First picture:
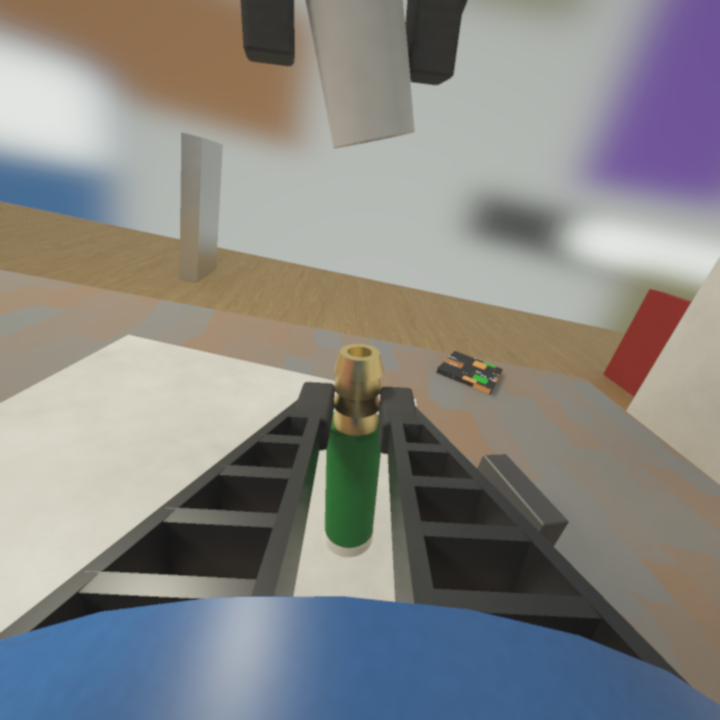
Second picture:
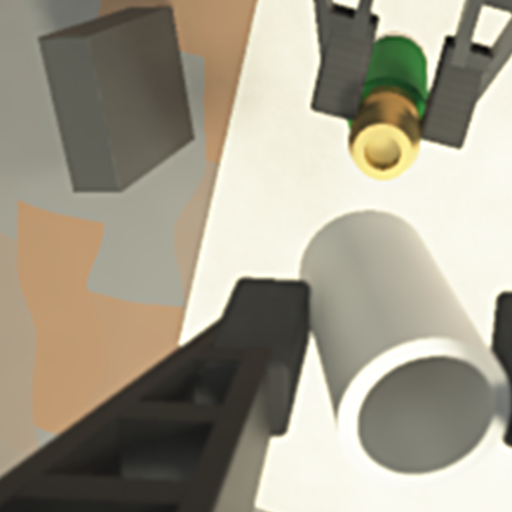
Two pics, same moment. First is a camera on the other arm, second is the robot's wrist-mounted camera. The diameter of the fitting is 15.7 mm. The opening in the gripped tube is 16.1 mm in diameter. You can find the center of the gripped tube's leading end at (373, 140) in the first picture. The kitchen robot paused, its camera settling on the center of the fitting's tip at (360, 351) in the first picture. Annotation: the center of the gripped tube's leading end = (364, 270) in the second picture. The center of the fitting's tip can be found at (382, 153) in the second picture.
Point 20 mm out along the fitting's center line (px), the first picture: (364, 287)
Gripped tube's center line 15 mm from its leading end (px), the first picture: (362, 62)
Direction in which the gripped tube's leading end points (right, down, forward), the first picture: [0.17, 0.85, 0.49]
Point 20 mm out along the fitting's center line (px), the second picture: (377, 186)
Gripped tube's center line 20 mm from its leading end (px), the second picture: (392, 335)
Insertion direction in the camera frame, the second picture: [-0.01, -0.42, 0.91]
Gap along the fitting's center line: 56 mm
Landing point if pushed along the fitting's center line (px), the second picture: (382, 153)
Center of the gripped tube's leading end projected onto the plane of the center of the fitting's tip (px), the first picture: (360, 351)
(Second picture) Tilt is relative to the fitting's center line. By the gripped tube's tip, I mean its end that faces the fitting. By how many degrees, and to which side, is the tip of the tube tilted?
14° to the left
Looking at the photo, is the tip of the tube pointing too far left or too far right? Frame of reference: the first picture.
It's pointing too far right.
